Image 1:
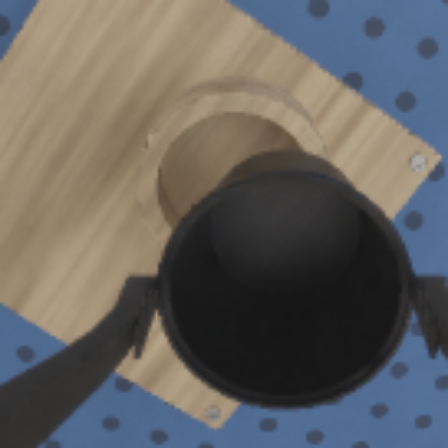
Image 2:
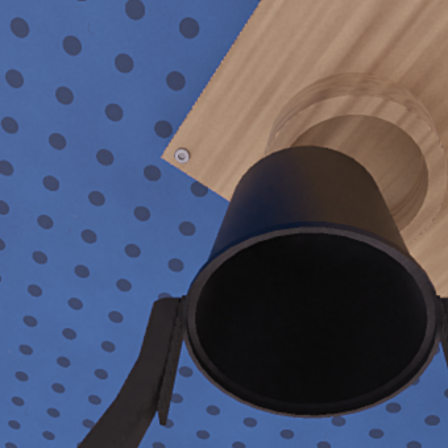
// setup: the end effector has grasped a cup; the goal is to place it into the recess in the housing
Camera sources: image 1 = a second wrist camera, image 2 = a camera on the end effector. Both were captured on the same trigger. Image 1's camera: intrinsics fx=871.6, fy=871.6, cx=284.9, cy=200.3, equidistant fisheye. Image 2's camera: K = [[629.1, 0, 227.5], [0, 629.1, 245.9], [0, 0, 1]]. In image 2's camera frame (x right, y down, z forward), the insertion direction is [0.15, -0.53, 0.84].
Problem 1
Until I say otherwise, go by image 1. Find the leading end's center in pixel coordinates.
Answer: (285, 226)
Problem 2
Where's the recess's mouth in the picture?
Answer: (235, 188)
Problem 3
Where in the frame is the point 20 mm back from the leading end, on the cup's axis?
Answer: (285, 254)
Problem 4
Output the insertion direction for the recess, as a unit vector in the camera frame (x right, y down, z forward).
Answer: [-0.06, -0.35, 0.93]
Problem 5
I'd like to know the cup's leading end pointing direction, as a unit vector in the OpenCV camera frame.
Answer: [0.00, -0.29, 0.96]
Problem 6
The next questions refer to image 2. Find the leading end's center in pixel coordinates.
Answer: (305, 213)
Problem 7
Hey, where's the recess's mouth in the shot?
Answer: (351, 185)
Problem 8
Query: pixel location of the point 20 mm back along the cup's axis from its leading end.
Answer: (306, 260)
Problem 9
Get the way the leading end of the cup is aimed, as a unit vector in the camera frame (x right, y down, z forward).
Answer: [0.08, -0.58, 0.81]
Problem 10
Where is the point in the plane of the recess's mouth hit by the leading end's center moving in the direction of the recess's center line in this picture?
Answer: (308, 177)
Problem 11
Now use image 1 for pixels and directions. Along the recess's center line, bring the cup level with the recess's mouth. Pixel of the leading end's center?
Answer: (280, 195)
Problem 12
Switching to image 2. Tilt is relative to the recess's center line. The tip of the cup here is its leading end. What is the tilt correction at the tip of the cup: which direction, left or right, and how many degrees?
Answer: Right, 3.4°
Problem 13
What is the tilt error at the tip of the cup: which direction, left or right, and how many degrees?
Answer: Left, 3.4°
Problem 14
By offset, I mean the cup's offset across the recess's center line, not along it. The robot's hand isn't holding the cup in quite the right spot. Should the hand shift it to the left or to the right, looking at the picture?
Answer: It should shift it to the right.
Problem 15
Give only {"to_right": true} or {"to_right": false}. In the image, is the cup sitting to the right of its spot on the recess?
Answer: {"to_right": false}
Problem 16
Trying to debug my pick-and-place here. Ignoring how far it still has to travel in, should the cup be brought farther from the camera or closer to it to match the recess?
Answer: Farther
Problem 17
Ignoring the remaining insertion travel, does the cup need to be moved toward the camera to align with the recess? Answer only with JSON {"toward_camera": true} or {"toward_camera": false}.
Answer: {"toward_camera": false}
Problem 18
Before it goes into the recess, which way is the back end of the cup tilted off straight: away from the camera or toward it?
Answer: The back end is tilted 3.6° away from the camera.
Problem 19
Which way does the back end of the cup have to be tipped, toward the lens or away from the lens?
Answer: Toward the lens
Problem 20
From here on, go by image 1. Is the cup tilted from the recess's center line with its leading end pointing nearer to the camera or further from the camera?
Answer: further
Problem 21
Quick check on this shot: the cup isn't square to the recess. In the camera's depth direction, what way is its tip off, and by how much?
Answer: Away from the camera, 3.8°
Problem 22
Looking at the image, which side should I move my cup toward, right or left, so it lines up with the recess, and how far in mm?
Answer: Left, 12 mm
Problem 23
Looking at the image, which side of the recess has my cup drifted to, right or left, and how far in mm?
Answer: Right, 12 mm
